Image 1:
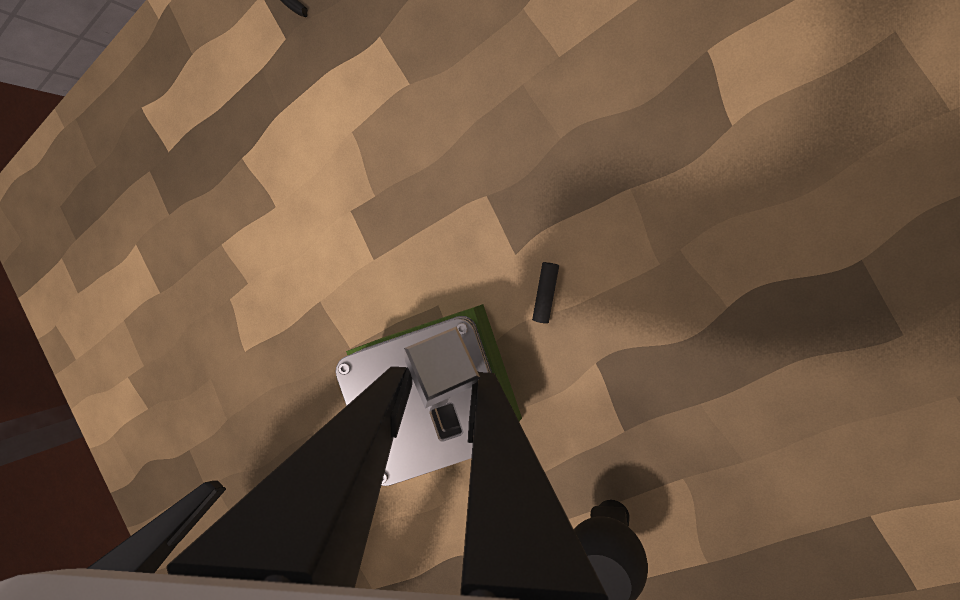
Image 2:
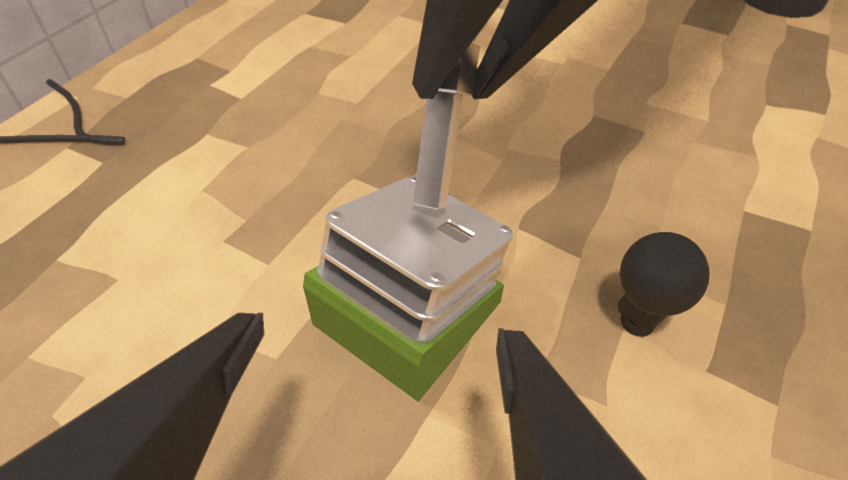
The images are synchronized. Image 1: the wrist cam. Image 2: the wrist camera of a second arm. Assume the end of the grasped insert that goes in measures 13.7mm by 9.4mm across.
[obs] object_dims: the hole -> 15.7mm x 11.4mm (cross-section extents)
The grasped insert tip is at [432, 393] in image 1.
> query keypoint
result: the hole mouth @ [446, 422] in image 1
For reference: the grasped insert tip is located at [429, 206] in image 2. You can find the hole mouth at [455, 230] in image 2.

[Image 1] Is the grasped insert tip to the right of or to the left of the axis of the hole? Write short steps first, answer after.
Tip at [432, 393], hole at [446, 422]
Gap along the axis ≈ 5.3 mm
Pushed straight in, it lands at [433, 391]
Its miss has a component of 12.5 px to the left
Scale that way ≈ 2.04 px/mm
Offset = 12.5 / 2.04 = 6.1 mm
Answer: left
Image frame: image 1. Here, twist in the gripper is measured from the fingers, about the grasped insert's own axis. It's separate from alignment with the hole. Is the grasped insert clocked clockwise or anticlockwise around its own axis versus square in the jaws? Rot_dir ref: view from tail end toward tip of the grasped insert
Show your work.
Across its tip, its midline runs from [424, 397] to [440, 390]
Square in the fingers, that would run from [424, 392] to [441, 394]
So it's rolled about 29° anticlockwise
Answer: anticlockwise
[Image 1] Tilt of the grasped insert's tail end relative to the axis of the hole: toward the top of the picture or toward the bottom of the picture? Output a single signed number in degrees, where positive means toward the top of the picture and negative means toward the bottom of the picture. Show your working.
Tip at [432, 393]
50 mm back along its center line: [438, 375]
If it were straight, that would be at [417, 420]
The difference has a component of 43.2 px toward the top of the picture
At about 2.62 px/mm, that's 43.2 / 2.62 = 16.5 mm
Its tail end leans asin(16.5 / 50) = 19° that way, so its tip points toward the bottom of the picture
Answer: 19
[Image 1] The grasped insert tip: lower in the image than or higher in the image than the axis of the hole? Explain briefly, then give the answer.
Tip at [432, 393], hole at [446, 422]
Gap along the axis ≈ 5.3 mm
Pushed straight in, it lands at [433, 391]
Its miss has a component of 30.6 px toward the top of the picture
Scale that way ≈ 2.04 px/mm
Offset = 30.6 / 2.04 = 15.0 mm
Answer: higher
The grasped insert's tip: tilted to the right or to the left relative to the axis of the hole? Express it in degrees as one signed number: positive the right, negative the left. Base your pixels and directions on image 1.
-9
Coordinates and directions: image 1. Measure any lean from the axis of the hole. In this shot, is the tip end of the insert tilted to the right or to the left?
It's tilted to the left.
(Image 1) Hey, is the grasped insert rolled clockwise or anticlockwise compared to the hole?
anticlockwise
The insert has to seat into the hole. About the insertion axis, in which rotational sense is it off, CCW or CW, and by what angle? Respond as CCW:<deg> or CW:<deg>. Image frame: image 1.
CCW:5
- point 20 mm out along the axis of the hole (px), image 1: [442, 433]
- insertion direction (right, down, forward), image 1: [0.02, -0.02, 1.00]
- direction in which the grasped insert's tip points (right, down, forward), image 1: [-0.13, 0.31, 0.94]
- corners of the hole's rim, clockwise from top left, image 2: [435, 227], [448, 219], [475, 234], [462, 242]
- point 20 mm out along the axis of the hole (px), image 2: [466, 194]
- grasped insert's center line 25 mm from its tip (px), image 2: [436, 153]
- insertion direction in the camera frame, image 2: [-0.22, 0.82, 0.54]
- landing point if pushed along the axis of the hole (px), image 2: [426, 215]
